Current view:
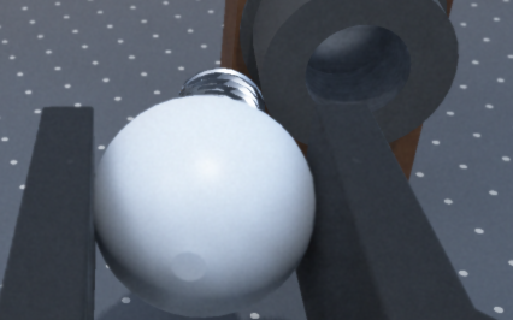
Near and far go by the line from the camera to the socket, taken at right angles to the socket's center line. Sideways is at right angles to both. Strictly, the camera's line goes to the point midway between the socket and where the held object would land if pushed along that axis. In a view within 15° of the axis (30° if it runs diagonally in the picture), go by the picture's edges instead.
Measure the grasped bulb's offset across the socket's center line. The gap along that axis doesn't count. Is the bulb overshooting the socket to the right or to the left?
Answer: left
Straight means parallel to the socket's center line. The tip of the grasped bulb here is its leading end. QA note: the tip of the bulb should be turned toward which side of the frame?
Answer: Left
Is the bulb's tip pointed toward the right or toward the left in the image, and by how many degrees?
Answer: Toward the right, 6°
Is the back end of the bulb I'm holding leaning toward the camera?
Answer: Yes.
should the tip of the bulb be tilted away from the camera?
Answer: no
